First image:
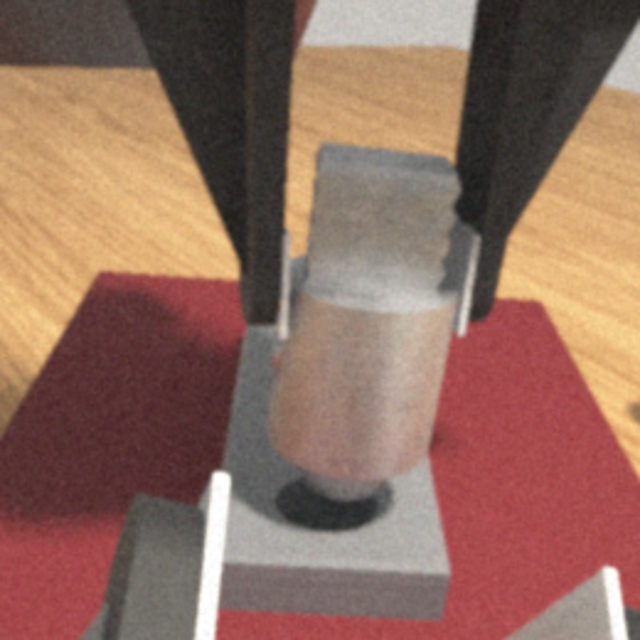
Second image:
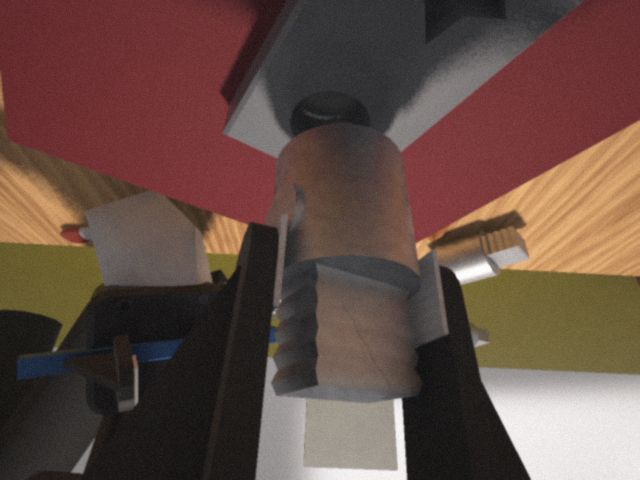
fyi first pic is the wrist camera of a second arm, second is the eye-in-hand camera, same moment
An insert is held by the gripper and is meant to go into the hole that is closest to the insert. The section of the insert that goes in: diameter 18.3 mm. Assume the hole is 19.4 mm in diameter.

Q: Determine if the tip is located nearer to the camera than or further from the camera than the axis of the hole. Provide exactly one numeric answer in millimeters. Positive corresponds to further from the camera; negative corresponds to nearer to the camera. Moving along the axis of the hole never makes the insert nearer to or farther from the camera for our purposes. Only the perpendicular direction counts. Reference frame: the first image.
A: 0
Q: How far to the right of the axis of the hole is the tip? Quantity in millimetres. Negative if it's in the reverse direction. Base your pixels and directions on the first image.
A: 2
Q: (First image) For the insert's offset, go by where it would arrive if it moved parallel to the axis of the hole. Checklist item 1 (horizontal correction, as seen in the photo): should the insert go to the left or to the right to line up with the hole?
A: Left
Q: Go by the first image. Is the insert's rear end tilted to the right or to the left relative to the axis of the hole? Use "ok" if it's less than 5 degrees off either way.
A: ok
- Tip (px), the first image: [341, 480]
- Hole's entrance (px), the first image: [327, 502]
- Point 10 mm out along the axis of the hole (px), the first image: [331, 455]
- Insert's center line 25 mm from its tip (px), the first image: [359, 352]
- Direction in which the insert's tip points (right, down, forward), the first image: [-0.11, 0.82, 0.57]
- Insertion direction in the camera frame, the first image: [-0.07, 0.82, 0.57]
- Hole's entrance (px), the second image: [330, 125]
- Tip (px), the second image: [337, 143]
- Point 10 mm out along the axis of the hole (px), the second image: [329, 156]
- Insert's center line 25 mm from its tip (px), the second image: [341, 233]
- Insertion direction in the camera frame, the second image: [0.03, -0.86, 0.51]
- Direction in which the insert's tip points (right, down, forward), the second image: [0.00, -0.87, 0.50]
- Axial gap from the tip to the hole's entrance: 5 mm
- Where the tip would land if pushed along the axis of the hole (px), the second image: [338, 129]
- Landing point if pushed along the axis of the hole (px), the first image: [339, 502]
